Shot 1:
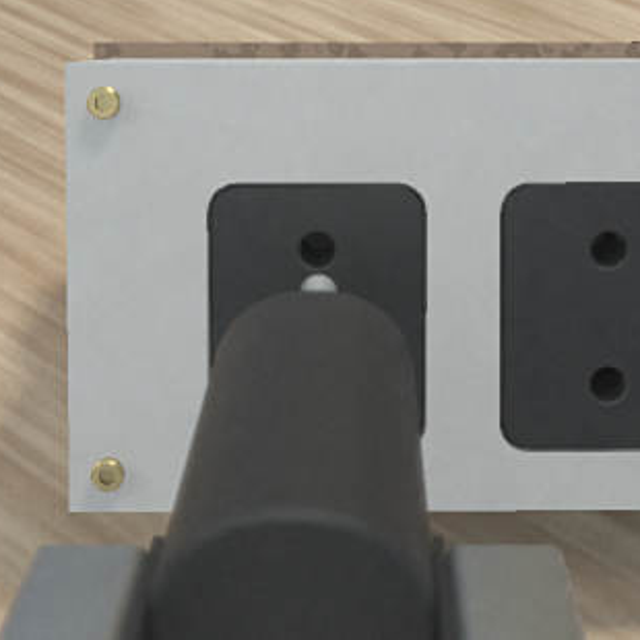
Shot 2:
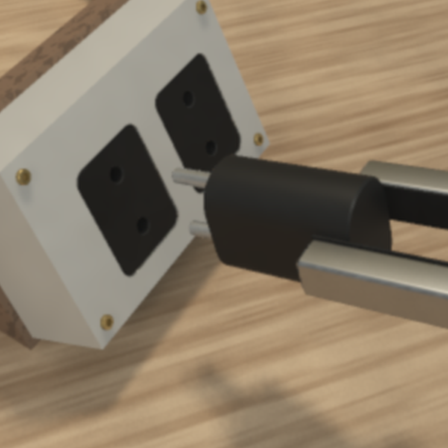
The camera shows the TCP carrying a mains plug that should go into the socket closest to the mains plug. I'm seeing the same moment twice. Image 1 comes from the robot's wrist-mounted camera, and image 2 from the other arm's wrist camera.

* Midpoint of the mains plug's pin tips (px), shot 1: (319, 363)
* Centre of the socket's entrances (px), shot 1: (317, 318)
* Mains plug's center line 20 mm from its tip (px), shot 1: (312, 448)
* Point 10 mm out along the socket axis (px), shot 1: (315, 336)
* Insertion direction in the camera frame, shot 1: [-0.01, -0.04, 1.00]
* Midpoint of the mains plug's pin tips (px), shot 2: (183, 201)
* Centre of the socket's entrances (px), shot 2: (130, 200)
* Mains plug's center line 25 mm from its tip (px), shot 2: (260, 216)
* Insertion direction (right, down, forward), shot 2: [-0.74, 0.01, 0.67]
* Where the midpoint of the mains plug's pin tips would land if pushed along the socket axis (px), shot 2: (133, 200)
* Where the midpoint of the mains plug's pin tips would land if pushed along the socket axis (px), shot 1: (323, 324)

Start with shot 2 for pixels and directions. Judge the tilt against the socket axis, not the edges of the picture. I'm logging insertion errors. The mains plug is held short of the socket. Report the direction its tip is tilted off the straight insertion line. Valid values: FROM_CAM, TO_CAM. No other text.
TO_CAM

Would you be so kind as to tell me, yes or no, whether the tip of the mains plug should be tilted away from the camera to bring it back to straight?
Yes

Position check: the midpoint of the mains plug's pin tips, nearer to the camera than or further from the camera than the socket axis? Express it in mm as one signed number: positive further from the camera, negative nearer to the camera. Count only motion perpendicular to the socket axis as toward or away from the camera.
1.2

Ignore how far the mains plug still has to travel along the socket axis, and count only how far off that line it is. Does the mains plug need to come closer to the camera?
Yes.

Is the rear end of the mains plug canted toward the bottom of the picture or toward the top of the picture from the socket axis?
Down

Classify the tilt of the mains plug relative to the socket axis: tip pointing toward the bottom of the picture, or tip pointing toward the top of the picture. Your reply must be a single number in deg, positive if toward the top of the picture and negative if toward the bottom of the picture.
8.2

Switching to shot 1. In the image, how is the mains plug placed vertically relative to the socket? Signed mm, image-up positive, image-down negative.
-0.8 mm

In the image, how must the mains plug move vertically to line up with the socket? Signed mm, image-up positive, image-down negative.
+0.8 mm
